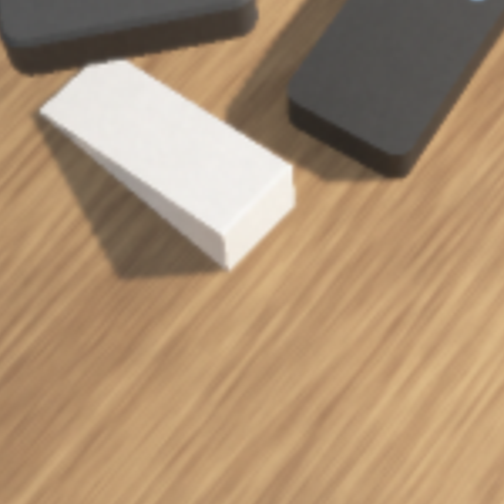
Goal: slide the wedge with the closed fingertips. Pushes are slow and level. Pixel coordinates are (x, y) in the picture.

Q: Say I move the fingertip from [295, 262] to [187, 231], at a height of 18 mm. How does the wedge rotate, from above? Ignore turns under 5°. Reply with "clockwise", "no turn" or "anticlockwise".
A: clockwise
